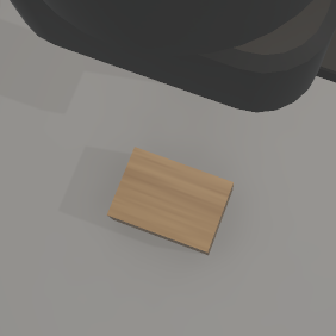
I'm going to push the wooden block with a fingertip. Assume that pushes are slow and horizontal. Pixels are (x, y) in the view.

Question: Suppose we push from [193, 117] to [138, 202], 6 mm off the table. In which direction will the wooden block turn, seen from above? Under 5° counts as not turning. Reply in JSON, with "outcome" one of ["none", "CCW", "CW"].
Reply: {"outcome": "CCW"}
